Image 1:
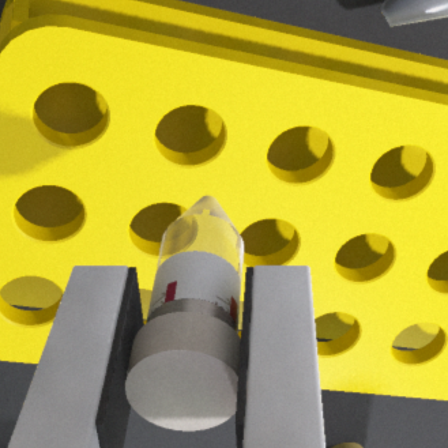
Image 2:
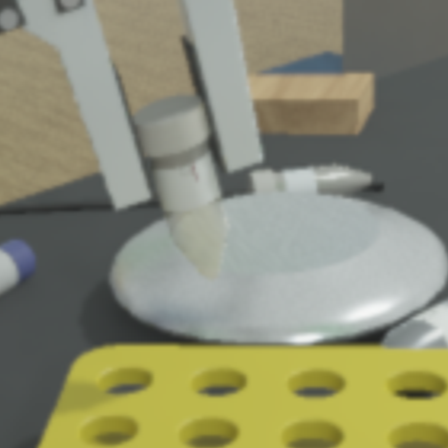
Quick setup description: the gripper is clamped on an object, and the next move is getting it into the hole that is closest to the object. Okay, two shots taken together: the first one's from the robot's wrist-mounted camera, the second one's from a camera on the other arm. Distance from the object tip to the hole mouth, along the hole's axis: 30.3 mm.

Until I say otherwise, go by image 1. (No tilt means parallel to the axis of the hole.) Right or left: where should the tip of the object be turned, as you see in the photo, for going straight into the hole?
left
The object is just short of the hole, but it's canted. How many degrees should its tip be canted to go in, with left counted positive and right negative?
+11°
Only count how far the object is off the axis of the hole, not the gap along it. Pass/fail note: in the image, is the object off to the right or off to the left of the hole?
Off to the right
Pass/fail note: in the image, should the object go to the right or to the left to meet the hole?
To the left
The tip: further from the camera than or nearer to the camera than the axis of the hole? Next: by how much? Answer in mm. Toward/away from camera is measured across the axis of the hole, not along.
nearer, 3.3 mm
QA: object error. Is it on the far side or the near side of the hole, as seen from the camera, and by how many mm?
Near side, 3.3 mm
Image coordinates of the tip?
(208, 203)
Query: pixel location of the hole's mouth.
(190, 137)
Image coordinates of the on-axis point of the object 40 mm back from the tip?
(189, 352)
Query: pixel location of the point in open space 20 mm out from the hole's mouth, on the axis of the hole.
(200, 187)
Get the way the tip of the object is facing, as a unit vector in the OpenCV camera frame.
[0.00, -0.60, 0.80]
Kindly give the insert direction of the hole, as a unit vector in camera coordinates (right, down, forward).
[-0.19, -0.58, 0.79]
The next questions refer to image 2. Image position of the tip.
(212, 276)
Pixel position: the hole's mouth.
(218, 381)
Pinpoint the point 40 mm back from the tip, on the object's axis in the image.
(174, 140)
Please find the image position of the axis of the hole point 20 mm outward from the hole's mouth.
(214, 316)
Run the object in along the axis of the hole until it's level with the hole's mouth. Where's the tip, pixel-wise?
(217, 375)
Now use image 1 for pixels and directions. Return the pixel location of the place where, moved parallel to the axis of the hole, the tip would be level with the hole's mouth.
(192, 123)
